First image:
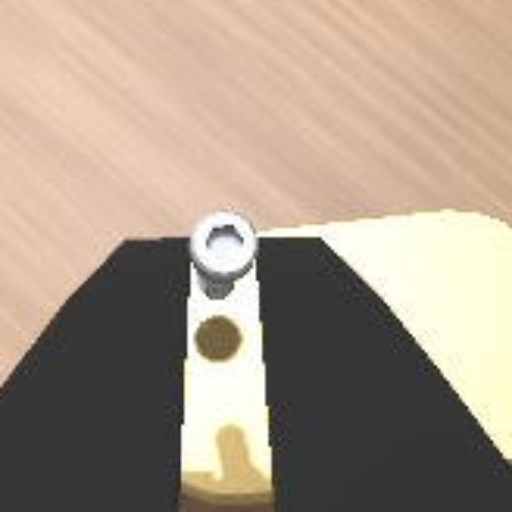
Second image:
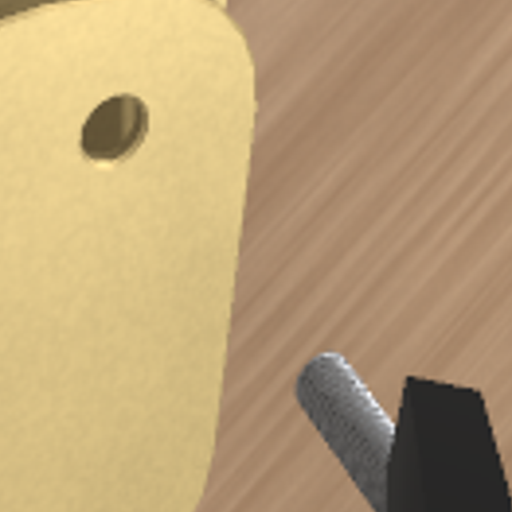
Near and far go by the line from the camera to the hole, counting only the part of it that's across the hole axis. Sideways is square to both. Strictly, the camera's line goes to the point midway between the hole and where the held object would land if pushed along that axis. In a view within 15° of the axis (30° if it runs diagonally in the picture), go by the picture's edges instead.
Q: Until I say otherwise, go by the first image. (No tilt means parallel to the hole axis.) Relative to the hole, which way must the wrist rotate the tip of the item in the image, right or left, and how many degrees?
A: Right, 3 degrees
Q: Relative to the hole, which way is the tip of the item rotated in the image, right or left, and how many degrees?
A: Left, 3 degrees
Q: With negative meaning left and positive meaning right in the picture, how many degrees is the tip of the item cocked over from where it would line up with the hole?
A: -3°
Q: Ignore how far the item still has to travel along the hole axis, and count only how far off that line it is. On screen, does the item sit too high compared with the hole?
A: No
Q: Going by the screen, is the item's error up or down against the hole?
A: The error is down on the screen.
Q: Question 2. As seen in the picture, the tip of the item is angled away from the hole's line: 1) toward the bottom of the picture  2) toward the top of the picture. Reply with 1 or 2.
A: 2
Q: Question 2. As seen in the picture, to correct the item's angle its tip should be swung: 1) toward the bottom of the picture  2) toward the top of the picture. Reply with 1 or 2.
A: 1
